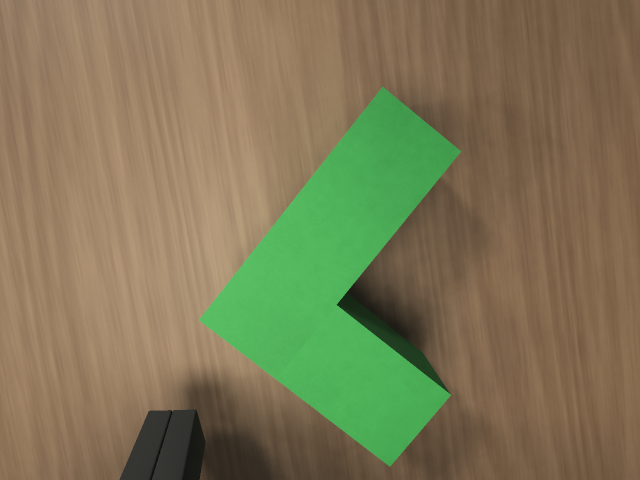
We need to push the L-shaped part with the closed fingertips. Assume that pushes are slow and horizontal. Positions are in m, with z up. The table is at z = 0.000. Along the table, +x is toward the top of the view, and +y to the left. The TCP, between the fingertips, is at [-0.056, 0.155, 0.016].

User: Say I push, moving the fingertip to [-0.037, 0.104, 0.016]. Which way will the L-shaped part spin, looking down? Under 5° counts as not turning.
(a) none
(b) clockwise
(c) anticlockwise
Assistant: c
